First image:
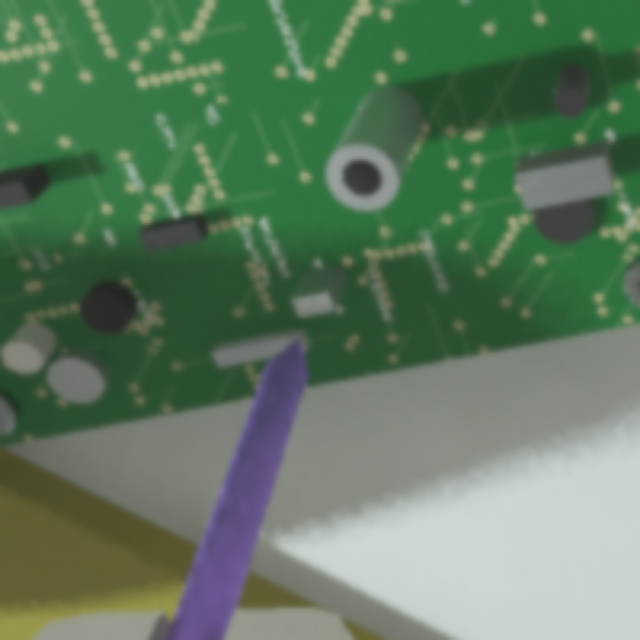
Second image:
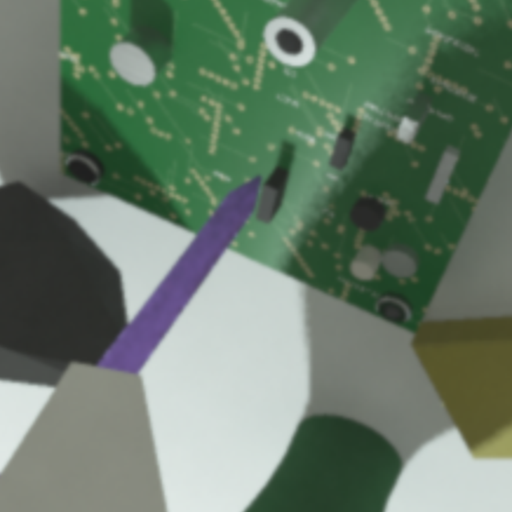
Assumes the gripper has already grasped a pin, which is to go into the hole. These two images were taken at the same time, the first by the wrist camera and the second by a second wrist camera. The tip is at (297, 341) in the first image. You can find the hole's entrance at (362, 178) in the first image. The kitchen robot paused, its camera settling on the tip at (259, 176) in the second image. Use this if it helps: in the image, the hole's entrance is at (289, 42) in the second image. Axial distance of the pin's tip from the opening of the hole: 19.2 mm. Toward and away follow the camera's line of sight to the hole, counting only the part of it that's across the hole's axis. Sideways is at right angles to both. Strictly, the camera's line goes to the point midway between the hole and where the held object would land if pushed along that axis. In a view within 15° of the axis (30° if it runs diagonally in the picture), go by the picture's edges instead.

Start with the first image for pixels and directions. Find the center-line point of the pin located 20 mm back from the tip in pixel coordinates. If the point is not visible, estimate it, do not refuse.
(249, 484)

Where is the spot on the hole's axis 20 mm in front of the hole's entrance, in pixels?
(315, 275)

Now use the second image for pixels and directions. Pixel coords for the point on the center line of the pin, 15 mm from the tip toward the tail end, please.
(197, 261)

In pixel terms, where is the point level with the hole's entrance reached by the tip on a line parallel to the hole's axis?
(326, 86)

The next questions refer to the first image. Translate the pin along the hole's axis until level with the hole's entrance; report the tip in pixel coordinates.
(343, 241)

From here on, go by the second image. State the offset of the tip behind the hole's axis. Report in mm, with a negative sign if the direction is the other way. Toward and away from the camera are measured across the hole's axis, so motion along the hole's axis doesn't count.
1.8

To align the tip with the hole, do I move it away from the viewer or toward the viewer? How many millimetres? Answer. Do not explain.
1.8 mm toward

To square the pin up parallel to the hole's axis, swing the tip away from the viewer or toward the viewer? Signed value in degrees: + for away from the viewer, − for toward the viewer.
-3

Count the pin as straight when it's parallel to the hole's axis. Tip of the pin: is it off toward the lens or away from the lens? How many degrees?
Away from the lens, 3°

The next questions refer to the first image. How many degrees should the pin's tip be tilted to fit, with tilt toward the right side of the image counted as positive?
3°

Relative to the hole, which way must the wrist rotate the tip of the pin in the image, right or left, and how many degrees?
Right, 3 degrees
